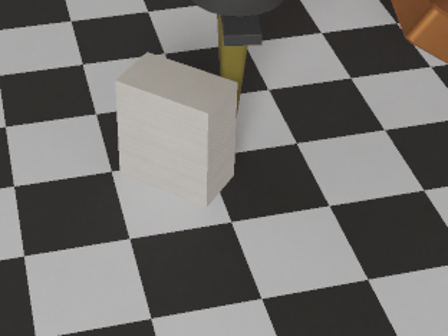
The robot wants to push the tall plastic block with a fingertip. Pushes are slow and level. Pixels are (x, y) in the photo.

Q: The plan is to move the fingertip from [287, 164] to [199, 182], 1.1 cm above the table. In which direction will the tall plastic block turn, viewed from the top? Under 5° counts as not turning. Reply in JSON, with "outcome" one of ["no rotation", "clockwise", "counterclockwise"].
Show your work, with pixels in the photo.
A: In the photo, it goes mostly left.
The center of mass is at [176, 129]. Projected to the push's height, it's at [176, 158].
The push's line passes below the center of mass.
Pushing left, below the center of mass, turns it clockwise.
Answer: {"outcome": "clockwise"}
